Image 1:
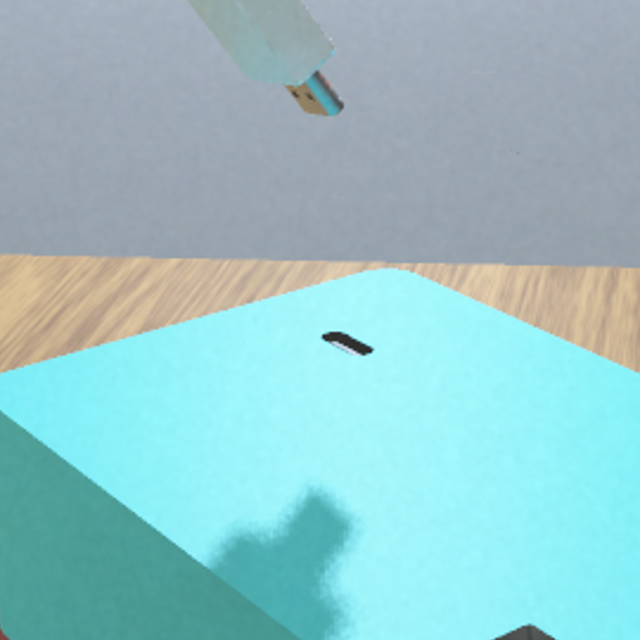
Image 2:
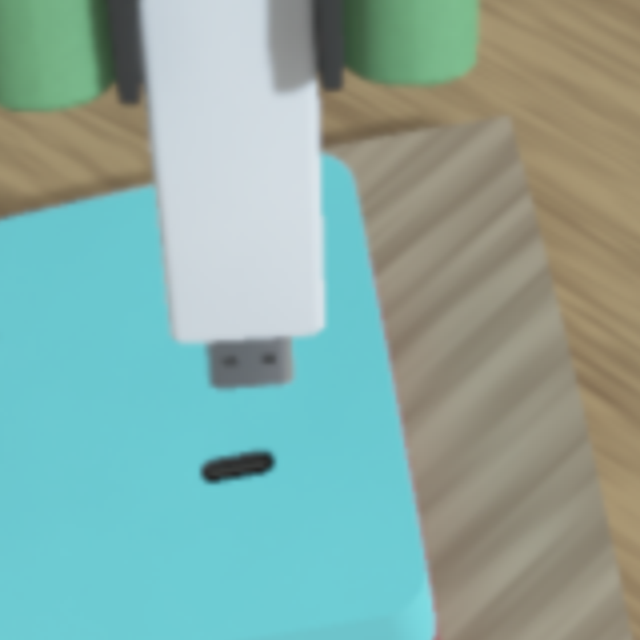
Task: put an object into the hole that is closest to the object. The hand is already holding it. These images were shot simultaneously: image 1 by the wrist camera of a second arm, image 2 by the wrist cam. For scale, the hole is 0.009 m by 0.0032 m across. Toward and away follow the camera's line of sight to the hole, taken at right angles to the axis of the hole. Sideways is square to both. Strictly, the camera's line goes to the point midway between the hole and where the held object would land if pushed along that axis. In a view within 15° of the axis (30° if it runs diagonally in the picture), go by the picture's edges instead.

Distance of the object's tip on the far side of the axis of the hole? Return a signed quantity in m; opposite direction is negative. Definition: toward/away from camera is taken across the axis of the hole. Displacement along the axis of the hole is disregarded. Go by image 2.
-0.0037

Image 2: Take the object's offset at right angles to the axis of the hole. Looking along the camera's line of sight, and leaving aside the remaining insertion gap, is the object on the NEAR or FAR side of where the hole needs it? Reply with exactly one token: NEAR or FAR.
NEAR

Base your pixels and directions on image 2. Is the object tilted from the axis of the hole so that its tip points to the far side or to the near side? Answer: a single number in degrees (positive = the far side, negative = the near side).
-29

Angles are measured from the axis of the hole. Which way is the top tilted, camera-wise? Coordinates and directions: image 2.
Away from the camera.

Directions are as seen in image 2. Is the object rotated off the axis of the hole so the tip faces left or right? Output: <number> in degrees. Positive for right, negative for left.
-17

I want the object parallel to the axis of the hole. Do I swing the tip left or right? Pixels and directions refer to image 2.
Right

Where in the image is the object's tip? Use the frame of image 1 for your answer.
(325, 109)

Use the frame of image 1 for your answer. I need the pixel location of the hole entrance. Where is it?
(347, 343)

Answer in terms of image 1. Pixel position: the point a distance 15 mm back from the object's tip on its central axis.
(254, 14)

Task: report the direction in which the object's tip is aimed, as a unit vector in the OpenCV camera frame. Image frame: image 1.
[0.51, 0.76, 0.40]

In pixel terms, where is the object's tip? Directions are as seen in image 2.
(250, 382)

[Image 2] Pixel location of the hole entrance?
(237, 466)

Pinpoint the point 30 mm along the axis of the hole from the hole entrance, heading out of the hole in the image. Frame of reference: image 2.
(182, 365)

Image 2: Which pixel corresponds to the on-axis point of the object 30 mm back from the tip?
(230, 90)

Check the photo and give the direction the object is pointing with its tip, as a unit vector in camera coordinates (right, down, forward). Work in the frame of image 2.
[0.06, 0.74, 0.67]

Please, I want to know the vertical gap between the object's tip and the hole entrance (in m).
0.0278 m

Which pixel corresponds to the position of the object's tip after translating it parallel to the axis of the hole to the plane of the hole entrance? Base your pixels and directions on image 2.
(290, 474)

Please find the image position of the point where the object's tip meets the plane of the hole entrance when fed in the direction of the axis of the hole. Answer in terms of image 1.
(334, 325)

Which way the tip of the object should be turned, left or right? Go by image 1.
It should be turned to the left.

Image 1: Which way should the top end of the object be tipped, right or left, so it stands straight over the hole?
It should be tipped right.
